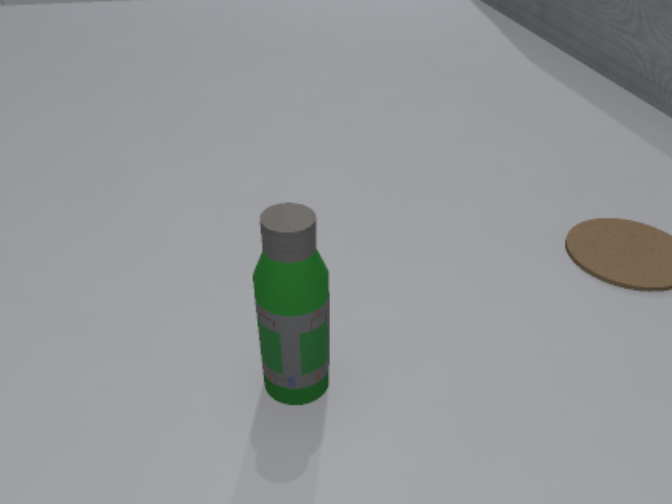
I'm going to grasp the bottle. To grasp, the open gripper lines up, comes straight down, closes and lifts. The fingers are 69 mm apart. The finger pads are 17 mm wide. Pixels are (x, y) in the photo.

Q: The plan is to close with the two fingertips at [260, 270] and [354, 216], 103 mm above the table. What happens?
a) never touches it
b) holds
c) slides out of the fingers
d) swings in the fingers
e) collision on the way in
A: b
